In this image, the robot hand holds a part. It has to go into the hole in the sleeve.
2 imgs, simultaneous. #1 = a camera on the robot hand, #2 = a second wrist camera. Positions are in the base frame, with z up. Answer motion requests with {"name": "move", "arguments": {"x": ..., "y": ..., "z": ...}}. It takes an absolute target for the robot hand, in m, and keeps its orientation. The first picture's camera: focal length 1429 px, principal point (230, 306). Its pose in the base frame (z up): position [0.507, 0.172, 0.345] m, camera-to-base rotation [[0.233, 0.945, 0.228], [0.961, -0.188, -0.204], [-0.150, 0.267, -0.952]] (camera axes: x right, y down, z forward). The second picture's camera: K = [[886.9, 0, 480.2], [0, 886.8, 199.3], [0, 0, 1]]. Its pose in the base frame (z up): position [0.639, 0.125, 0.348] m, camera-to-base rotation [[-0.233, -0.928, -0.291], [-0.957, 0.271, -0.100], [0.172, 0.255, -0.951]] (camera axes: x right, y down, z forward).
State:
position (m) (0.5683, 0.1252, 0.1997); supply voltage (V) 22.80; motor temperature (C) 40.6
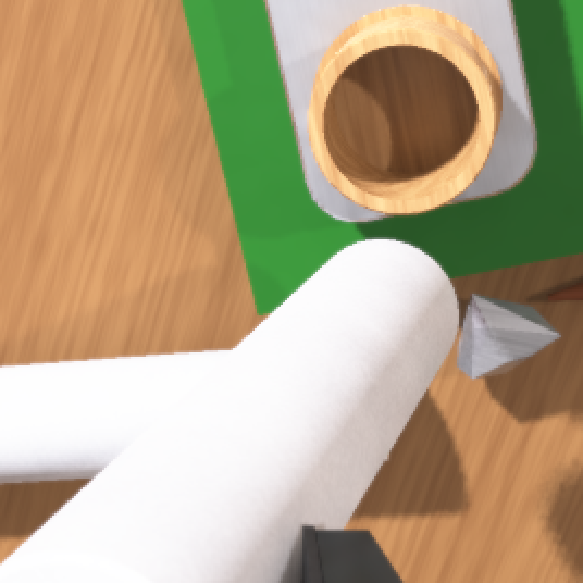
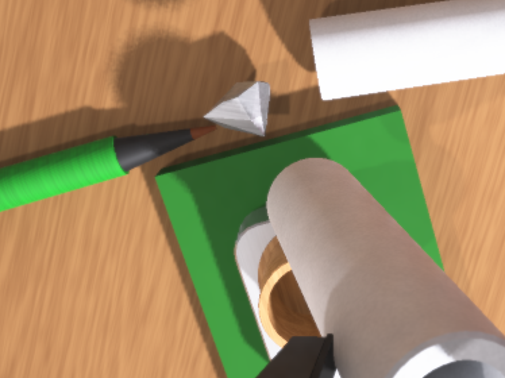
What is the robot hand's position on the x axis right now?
0.5683 m
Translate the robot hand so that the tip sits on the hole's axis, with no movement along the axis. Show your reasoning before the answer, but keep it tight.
Now at (0.5683, 0.1252, 0.1997)
Move by (-0.0324, 0.0098, 0.0000)
x: 0.5683 - 0.0324 = 0.5359
y: 0.1252 + 0.0098 = 0.1350
z: 0.1997 + 0.0000 = 0.1997
Answer: {"name": "move", "arguments": {"x": 0.5359, "y": 0.1350, "z": 0.1997}}
